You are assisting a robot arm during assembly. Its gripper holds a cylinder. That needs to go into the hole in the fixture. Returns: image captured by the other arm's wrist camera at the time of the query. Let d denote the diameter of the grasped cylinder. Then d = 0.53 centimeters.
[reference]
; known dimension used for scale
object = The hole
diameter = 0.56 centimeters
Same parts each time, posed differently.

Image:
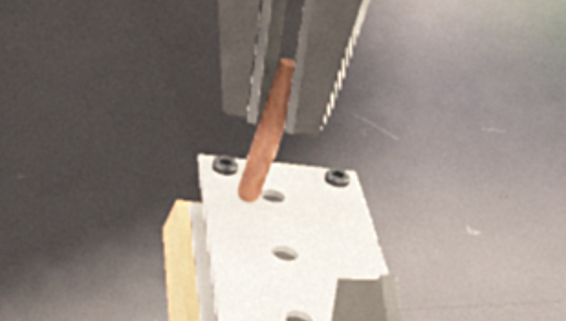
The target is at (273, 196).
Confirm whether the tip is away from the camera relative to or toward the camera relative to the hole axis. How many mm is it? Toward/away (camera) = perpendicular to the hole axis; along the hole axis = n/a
Toward, 5.0 mm

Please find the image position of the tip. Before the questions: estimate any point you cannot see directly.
(245, 201)

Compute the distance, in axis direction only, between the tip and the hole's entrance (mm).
0.2 mm

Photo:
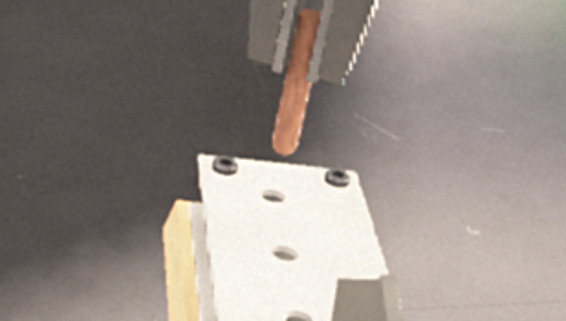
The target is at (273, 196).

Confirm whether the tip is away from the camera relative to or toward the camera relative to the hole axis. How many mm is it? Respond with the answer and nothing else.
0.0 mm

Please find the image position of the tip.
(282, 152)

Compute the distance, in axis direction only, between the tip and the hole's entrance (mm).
10.9 mm

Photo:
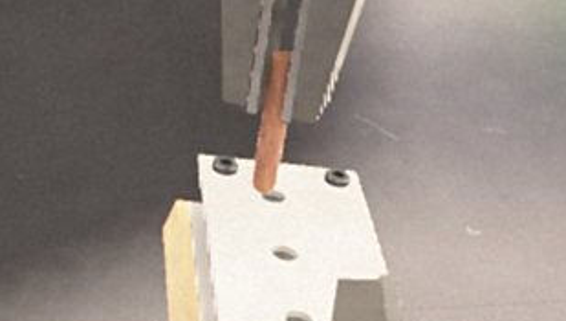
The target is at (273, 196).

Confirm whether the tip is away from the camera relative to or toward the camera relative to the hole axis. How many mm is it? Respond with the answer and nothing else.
Toward, 1.7 mm

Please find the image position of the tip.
(262, 191)

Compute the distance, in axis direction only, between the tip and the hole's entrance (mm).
1.5 mm

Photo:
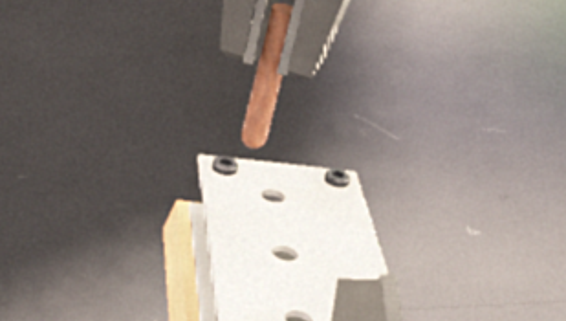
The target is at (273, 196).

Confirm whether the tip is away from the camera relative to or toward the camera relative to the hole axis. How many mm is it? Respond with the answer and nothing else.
Away, 2.7 mm

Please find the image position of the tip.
(251, 146)

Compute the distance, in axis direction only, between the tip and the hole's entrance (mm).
9.5 mm

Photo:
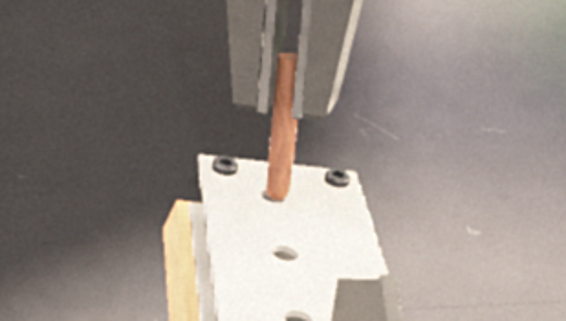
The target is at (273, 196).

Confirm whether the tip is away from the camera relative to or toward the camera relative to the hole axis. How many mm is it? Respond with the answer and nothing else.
Toward, 1.4 mm

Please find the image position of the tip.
(277, 199)

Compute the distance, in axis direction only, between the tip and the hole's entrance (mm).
0.3 mm

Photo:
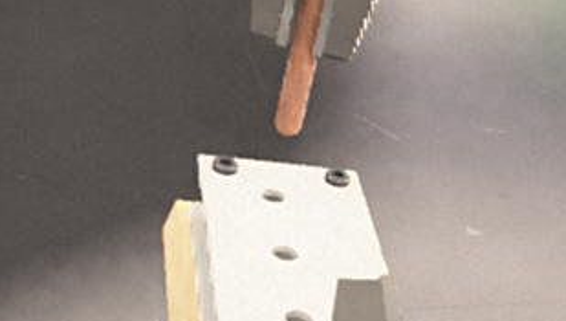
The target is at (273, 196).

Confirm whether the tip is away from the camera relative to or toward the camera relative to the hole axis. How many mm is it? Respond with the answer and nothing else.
Toward, 8.8 mm

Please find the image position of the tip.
(286, 133)

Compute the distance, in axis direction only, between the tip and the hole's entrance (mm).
20.4 mm

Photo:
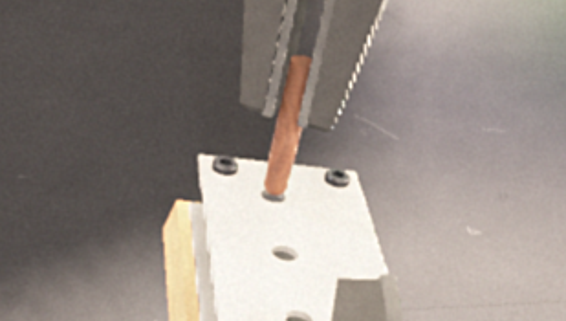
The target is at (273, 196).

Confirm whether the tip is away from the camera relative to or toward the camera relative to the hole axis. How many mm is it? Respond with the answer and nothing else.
0.0 mm

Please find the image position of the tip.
(273, 193)

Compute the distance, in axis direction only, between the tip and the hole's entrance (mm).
0.7 mm

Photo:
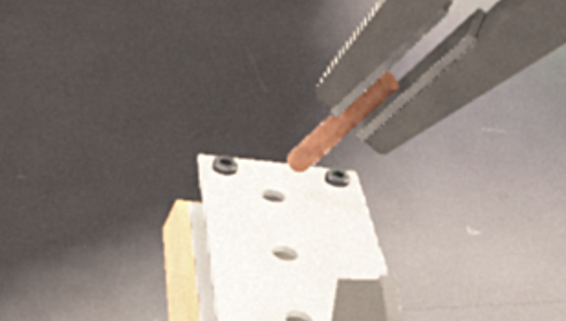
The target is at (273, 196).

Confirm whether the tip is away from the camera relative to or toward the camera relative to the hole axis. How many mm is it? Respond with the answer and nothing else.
Away, 4.7 mm

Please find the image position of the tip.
(292, 167)

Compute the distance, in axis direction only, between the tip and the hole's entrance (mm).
5.4 mm
